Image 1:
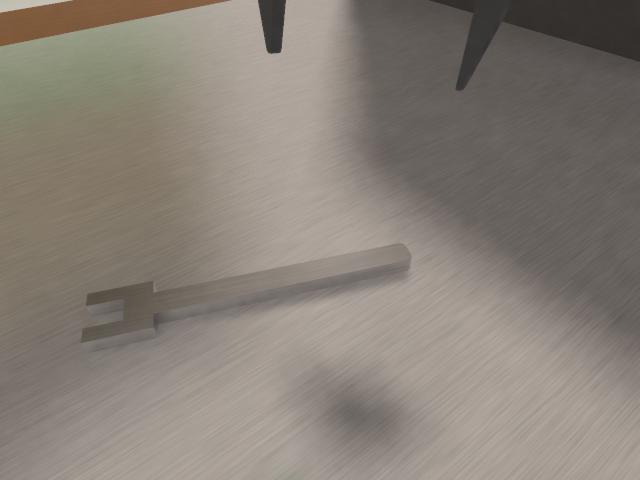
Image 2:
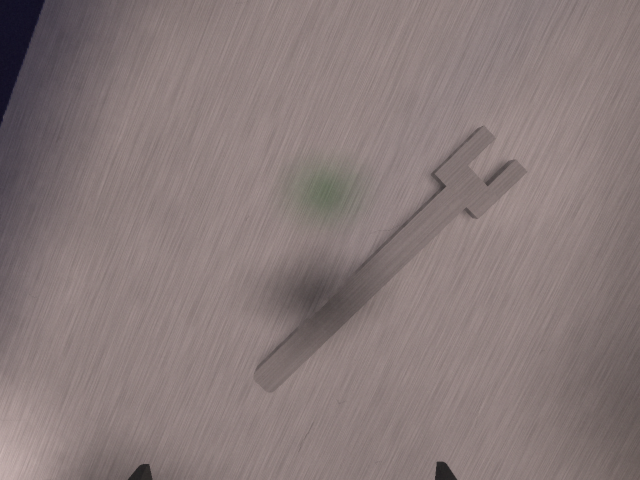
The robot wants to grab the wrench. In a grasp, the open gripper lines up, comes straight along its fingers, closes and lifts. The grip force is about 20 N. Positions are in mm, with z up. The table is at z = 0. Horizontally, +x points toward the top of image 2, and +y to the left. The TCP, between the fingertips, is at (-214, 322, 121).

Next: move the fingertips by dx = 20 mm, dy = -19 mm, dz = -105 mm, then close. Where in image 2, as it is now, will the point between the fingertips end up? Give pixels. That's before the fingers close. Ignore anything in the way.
(344, 308)

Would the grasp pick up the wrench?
No
